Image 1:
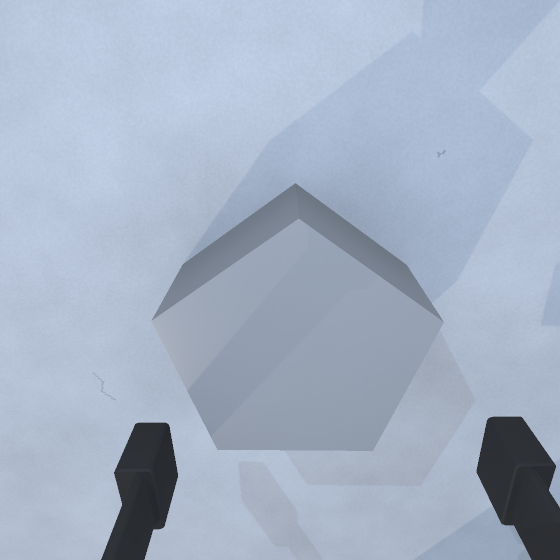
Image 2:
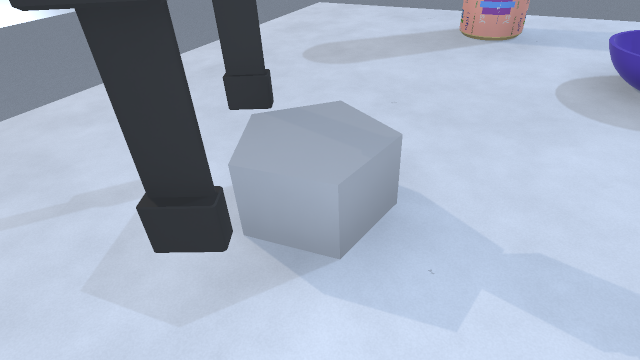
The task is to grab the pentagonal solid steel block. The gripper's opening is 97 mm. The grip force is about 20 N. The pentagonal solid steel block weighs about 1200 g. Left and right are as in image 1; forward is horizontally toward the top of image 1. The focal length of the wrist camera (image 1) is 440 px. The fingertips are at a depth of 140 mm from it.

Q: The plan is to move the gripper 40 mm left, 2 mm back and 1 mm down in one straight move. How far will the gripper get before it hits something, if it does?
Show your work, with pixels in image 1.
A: Path of the gripper's tip: (326, 448) to (201, 450)
Height above the table: 35 mm to 34 mm
After 33 mm, a finger hits the pentagonal solid steel block at (382, 432).
Answer: About 33 mm

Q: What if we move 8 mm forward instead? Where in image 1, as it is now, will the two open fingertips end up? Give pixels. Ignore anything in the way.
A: (171, 431) and (485, 426)
